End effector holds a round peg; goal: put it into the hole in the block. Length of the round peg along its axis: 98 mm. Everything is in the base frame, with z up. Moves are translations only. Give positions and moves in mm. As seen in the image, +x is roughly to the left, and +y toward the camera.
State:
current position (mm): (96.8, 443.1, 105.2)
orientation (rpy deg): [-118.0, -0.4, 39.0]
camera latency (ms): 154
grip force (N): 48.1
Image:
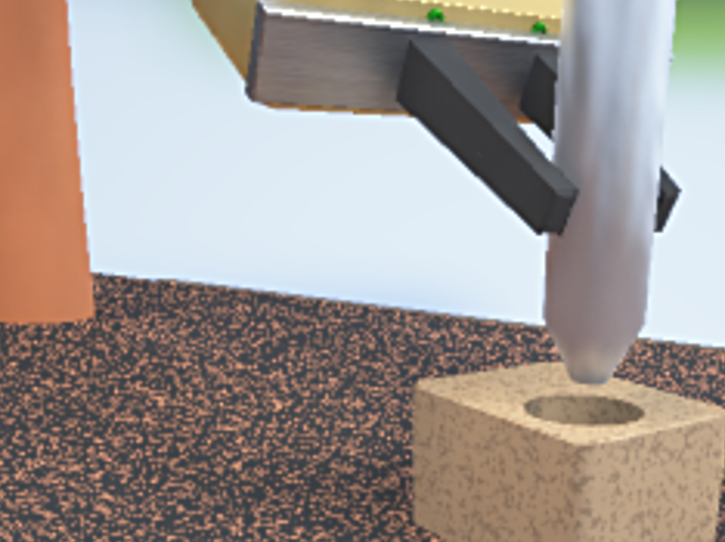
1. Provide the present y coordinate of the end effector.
443.1 mm

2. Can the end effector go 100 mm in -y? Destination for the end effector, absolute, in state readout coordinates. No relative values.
(96.8, 343.1, 105.2)
